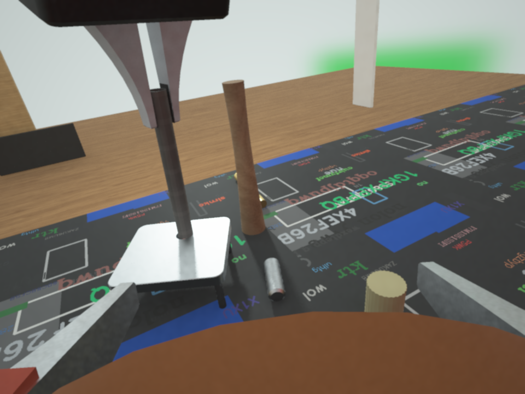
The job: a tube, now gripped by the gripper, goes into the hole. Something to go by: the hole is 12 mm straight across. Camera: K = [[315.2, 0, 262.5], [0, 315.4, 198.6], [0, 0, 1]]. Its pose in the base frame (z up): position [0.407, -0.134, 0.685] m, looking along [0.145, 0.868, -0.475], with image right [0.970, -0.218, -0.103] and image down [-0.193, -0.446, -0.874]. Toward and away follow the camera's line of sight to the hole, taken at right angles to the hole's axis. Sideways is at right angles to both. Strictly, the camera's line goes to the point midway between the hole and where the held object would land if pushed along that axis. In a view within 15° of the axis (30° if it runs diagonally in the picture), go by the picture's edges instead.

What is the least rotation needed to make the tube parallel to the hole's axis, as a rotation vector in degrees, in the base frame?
[-2, -3, 0]

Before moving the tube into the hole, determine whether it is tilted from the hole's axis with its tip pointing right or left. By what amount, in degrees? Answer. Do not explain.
Left, 3°

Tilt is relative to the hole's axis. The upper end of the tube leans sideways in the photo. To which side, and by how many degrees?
Right, 3°

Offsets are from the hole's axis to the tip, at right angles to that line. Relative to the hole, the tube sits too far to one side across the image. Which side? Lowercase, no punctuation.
right

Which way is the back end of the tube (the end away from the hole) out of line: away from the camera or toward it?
Toward it
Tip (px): [185, 234]
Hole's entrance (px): [184, 234]
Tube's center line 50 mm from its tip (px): [173, 171]
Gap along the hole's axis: 0 mm
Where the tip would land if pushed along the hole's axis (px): [186, 234]
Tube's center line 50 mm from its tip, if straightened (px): [169, 171]
